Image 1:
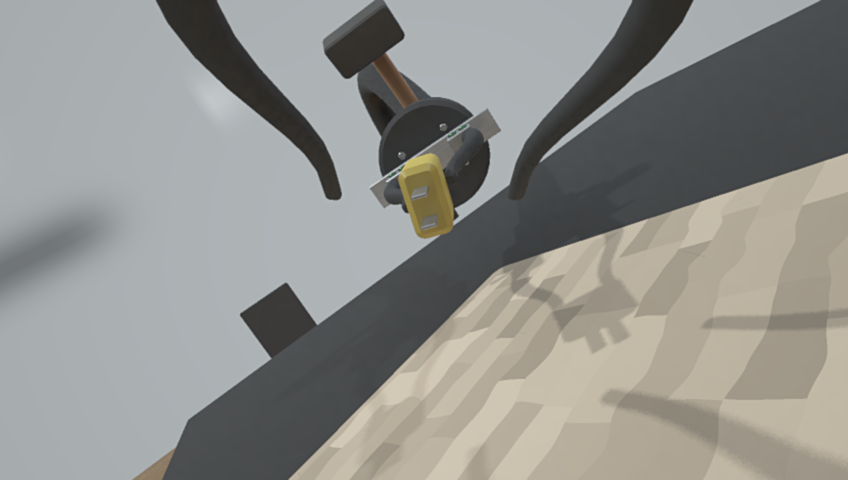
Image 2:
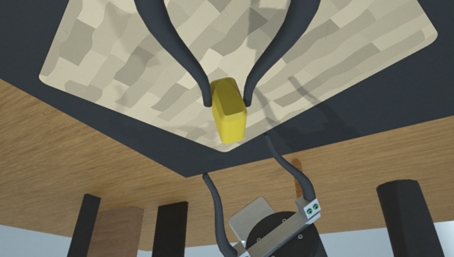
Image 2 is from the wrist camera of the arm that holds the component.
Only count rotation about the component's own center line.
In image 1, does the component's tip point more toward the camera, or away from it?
Toward

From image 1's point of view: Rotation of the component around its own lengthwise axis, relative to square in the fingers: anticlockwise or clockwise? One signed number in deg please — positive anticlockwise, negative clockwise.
-17
